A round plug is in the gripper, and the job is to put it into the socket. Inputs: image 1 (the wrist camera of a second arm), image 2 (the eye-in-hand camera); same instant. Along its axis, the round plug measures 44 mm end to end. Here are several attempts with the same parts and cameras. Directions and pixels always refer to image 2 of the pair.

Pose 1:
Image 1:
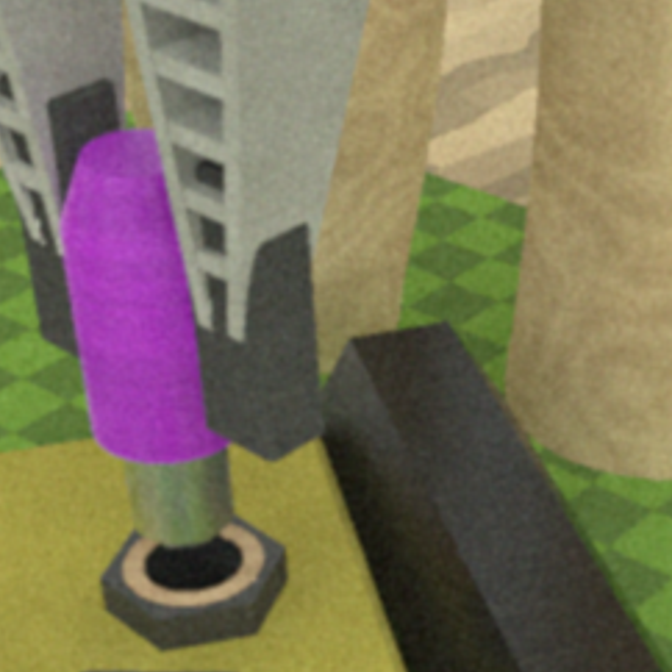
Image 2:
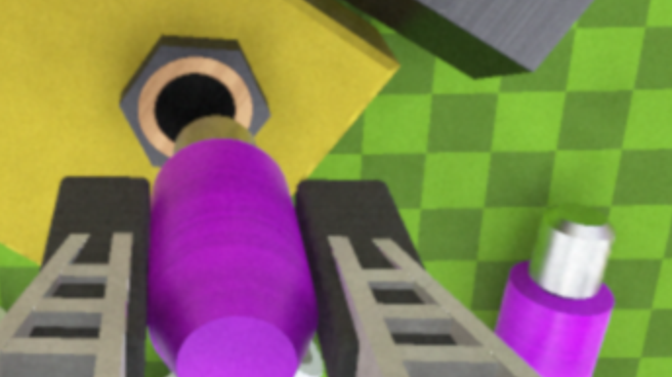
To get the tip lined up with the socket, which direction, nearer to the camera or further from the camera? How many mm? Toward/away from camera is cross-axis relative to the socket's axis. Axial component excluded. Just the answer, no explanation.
Nearer, 2.5 mm
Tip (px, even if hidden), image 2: (214, 149)
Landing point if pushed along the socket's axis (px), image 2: (212, 126)
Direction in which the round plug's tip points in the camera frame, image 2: [0.03, -0.40, 0.91]

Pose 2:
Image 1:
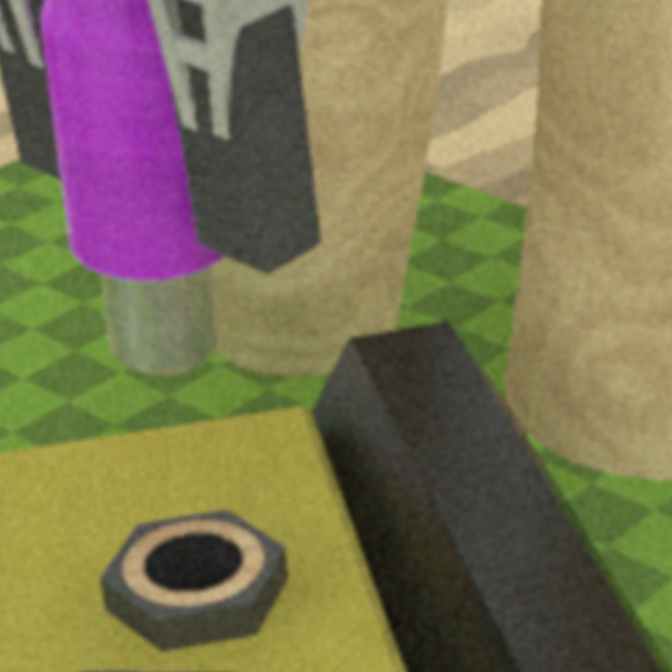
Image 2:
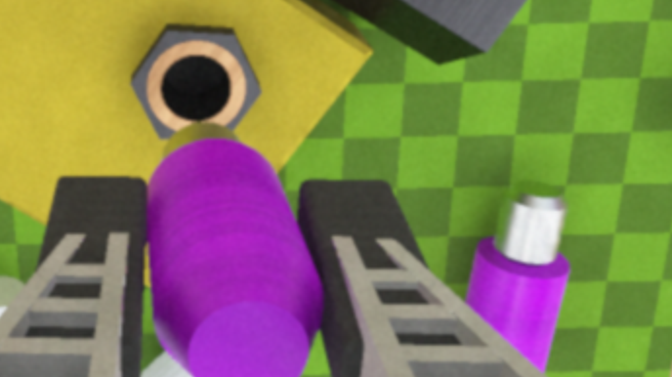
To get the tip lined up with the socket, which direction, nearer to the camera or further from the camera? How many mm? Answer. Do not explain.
Nearer, 0.1 mm
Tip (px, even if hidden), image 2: (202, 155)
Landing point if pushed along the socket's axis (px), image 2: (196, 89)
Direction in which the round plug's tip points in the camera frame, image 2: [-0.03, -0.36, 0.93]
